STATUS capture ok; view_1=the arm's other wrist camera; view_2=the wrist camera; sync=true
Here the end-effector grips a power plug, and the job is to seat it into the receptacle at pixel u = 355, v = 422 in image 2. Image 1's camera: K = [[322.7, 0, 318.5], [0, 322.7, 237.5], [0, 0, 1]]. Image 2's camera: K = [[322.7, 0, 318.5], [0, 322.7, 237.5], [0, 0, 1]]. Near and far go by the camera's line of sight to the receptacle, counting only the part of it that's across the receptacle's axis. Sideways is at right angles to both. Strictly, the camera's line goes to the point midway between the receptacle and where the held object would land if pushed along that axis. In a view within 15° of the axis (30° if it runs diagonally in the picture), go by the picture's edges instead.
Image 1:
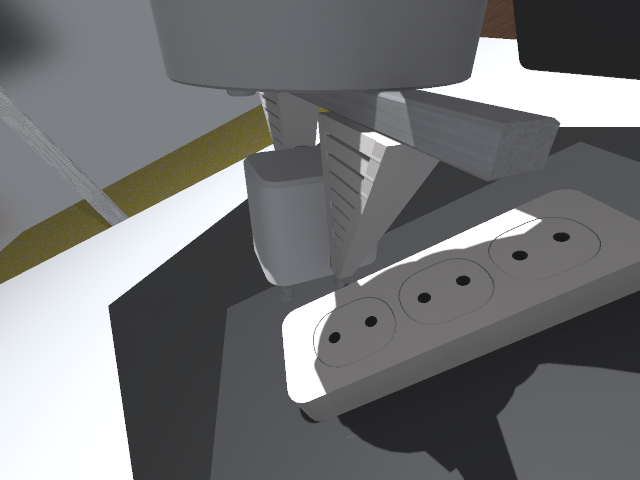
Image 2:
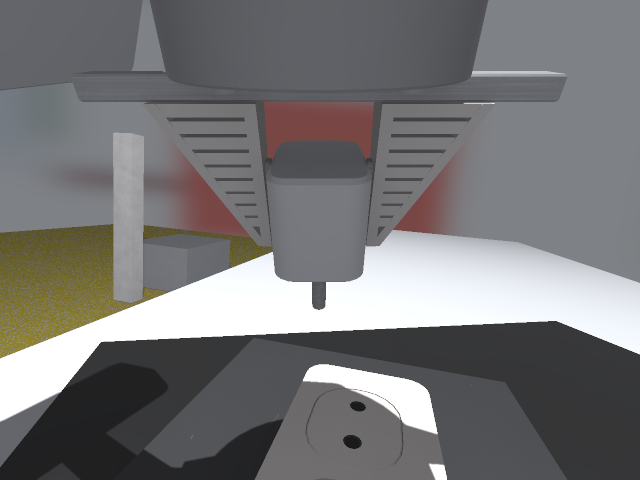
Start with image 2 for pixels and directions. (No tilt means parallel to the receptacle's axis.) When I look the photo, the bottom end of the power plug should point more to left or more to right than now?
left
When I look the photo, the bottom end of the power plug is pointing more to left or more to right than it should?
right
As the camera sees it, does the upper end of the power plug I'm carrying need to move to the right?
Yes
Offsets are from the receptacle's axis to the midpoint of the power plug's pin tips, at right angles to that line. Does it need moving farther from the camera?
No.
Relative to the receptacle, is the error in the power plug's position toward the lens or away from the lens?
Away from the lens
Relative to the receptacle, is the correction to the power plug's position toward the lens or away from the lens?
Toward the lens
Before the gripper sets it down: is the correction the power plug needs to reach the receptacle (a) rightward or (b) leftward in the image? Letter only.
a
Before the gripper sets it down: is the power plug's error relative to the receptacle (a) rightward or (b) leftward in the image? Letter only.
b
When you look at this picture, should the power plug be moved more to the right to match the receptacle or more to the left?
right
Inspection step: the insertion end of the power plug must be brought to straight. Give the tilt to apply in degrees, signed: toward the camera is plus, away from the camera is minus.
24.9°
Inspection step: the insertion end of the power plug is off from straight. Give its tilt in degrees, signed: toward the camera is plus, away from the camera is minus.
-24.9°
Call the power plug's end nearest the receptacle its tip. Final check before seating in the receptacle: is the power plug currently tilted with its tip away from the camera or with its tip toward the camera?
It is tilted with its tip 24.9° away from the camera.
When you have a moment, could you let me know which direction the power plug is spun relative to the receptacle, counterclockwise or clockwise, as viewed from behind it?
Counterclockwise
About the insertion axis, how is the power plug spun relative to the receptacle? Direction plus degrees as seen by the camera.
CCW 13.3°
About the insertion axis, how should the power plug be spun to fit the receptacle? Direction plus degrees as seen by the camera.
CW 13.3°
